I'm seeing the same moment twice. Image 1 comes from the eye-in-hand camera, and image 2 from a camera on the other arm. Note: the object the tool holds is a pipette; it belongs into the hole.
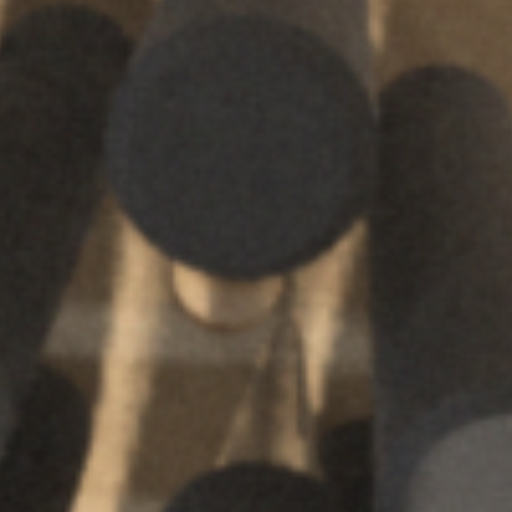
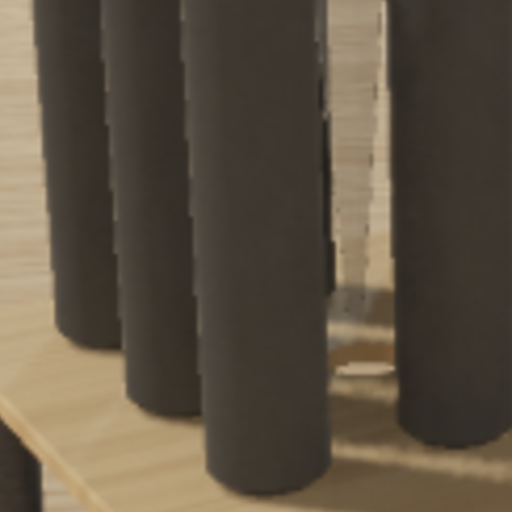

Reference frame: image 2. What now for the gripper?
Shift the pipette 1 mm right and 4 mm farther from the camera. Then guide it straight in.
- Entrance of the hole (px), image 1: (226, 282)
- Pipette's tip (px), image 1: (289, 312)
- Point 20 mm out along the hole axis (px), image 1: (207, 393)
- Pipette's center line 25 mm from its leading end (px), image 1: (268, 471)
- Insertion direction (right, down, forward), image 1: [0.03, -0.23, 0.97]
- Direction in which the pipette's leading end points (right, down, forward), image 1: [0.05, -0.23, 0.97]
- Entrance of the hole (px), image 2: (364, 359)
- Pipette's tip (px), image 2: (355, 315)
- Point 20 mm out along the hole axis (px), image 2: (358, 151)
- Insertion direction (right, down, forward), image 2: [0.00, 0.94, 0.35]
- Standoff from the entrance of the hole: 6 mm
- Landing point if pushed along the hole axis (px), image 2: (357, 378)
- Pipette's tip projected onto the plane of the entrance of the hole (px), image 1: (291, 282)
